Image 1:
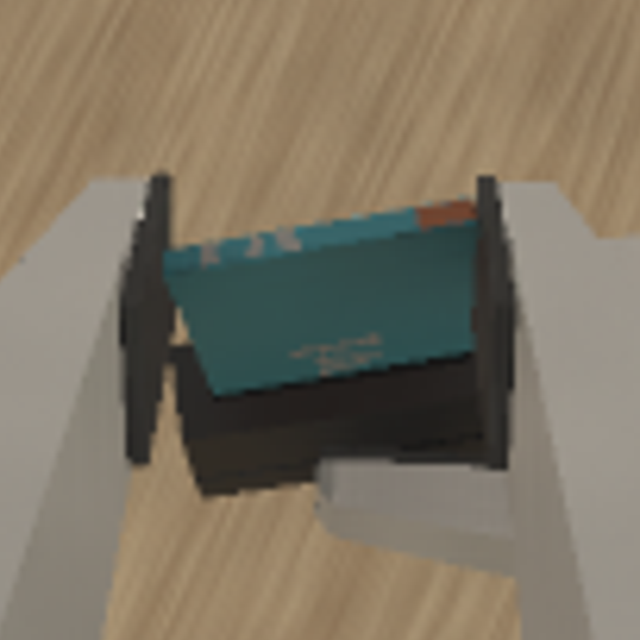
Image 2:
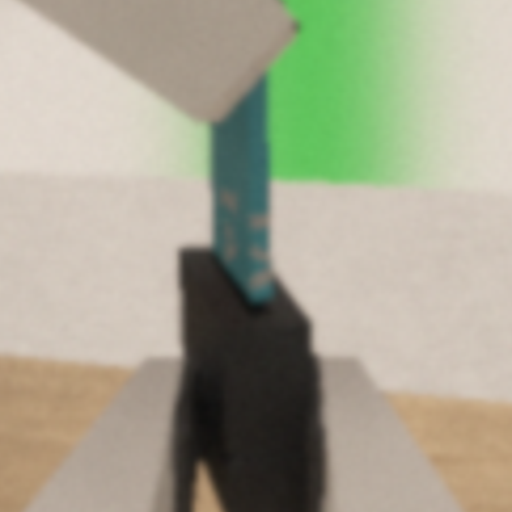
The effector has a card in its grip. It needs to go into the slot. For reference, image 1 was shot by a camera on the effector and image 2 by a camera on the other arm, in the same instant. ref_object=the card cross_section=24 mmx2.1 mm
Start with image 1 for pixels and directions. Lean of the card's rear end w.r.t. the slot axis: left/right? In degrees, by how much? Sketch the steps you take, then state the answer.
Leading end at (342, 363)
30 mm back along its center line: (320, 245)
If it were straight, that would be at (339, 243)
The difference has a component of 18.9 px left
At about 13.19 px/mm, that's 18.9 / 13.19 = 1.4 mm
Its rear end leans asin(1.4 / 30) = 3° that way, so its leading end points right
Answer: left, 3°

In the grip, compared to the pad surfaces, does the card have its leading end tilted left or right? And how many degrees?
right, 3°

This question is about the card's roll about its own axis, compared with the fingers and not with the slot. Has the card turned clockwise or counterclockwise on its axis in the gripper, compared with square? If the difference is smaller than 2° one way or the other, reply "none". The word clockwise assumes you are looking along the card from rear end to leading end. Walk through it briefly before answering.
Across its leading end, its midline runs from (213, 384) to (472, 340)
Square in the fingers, that would run from (211, 363) to (475, 361)
So it's rolled about 10° counterclockwise
Answer: counterclockwise
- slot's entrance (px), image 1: (343, 367)
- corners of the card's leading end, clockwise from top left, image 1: (211, 373), (470, 329), (474, 351), (214, 395)
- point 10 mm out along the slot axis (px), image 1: (342, 333)
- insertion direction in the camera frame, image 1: [0.01, 0.45, 0.89]
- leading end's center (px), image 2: (240, 272)
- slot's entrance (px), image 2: (238, 280)
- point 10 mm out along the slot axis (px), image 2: (236, 194)
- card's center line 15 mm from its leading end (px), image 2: (236, 140)
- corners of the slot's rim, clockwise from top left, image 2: (208, 252), (229, 250), (273, 314), (249, 316)
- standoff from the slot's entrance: 0.9 mm
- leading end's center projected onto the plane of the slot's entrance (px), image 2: (240, 280)
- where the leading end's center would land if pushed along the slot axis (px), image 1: (343, 366)

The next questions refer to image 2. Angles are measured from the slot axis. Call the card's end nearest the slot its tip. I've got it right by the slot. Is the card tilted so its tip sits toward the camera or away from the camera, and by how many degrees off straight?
Tip toward the camera, 3°

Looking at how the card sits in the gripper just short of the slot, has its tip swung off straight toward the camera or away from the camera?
Its tip has swung 3° toward the camera.
